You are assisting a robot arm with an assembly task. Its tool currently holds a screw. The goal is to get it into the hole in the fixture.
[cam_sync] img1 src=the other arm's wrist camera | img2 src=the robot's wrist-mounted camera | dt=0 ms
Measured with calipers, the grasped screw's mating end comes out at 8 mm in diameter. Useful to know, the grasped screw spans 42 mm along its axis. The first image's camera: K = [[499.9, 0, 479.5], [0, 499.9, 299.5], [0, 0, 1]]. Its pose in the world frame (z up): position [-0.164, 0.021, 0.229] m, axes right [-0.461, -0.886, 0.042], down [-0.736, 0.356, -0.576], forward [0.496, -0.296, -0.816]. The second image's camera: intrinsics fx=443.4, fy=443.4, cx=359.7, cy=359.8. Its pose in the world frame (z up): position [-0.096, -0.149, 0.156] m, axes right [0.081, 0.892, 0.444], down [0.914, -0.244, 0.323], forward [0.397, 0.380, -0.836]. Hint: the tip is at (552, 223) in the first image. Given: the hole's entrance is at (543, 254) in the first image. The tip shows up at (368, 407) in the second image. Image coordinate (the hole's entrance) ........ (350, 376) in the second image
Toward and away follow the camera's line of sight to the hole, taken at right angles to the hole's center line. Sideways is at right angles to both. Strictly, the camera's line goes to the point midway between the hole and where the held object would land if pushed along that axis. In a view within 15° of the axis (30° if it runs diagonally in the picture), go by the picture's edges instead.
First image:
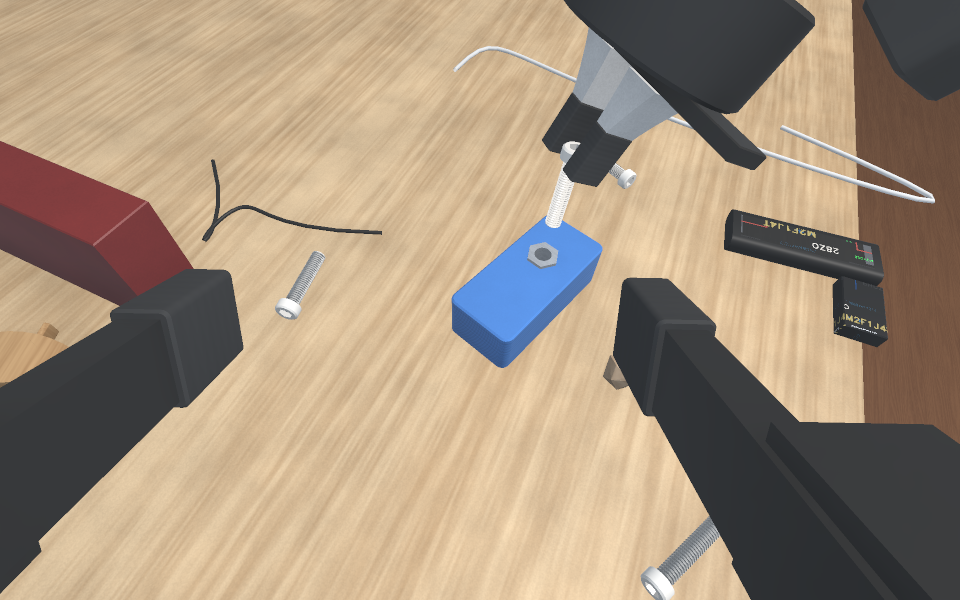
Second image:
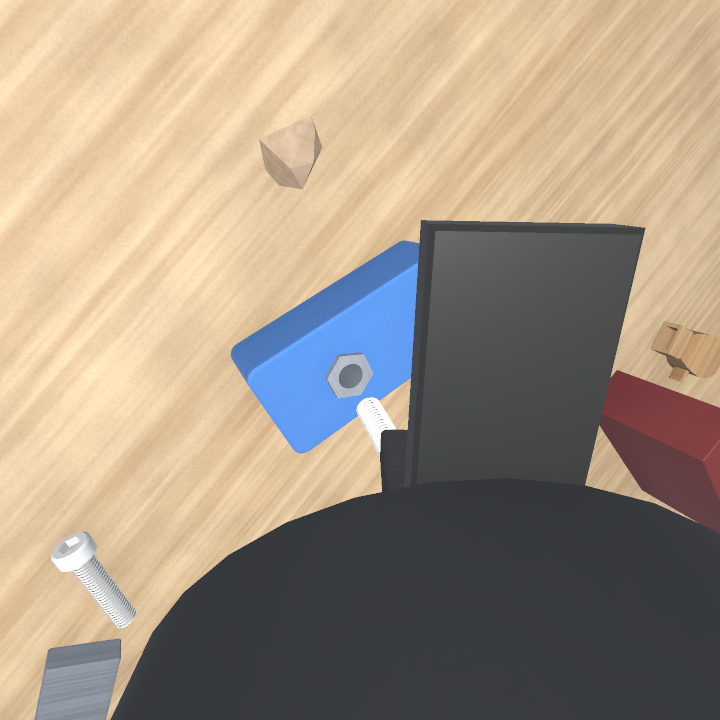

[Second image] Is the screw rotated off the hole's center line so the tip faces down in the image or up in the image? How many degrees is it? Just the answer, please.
up, 11°
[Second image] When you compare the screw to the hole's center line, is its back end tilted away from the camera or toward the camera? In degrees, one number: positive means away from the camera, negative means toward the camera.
-2
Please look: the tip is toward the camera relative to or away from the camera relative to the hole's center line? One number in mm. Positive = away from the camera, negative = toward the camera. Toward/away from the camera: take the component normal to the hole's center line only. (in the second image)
-0.6
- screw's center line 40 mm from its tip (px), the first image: (575, 151)
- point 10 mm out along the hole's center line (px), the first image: (545, 241)
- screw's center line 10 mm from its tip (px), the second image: (378, 426)
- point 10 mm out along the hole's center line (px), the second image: (364, 387)
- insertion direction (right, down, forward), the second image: [-0.44, -0.32, 0.84]
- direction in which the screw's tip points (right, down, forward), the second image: [-0.28, -0.45, 0.85]
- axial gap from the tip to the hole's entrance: 19.5 mm
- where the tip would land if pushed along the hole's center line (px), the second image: (342, 384)
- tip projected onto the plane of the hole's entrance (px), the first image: (546, 249)
